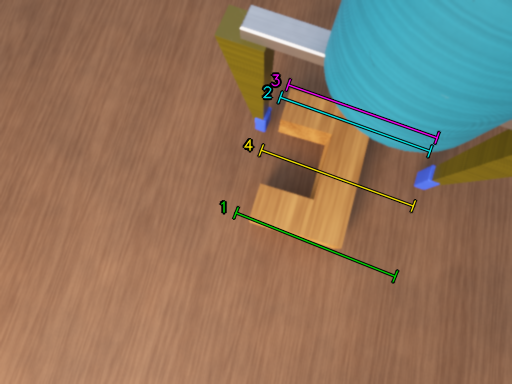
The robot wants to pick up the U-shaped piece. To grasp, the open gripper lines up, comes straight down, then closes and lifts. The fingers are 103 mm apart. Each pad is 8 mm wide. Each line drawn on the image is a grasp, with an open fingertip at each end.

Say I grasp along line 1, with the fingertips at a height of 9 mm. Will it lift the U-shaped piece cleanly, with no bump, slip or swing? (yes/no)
no
